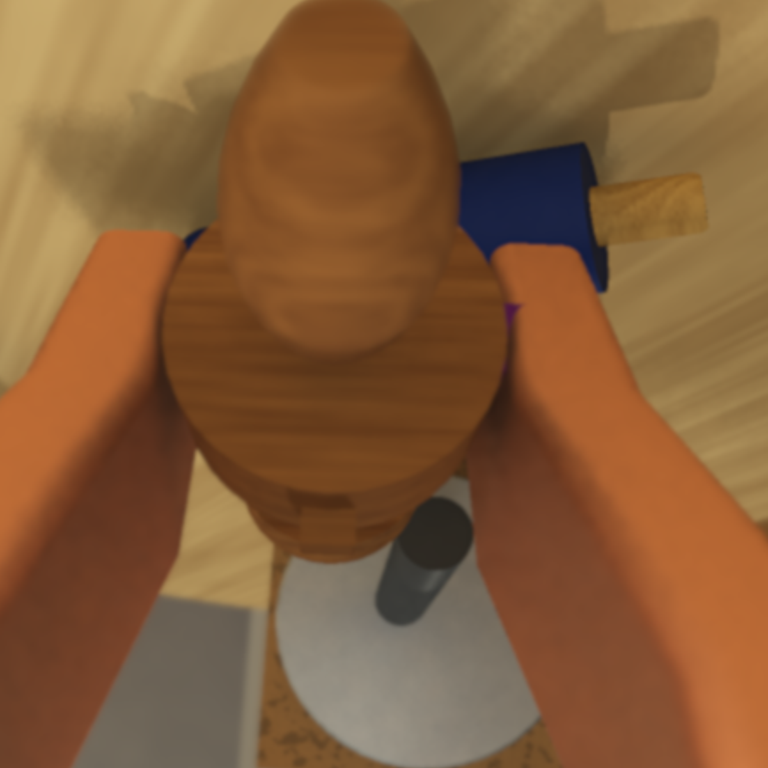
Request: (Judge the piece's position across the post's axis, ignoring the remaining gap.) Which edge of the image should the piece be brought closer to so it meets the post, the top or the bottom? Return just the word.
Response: bottom

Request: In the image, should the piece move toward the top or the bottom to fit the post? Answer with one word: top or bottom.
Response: bottom

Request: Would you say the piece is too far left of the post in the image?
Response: Yes
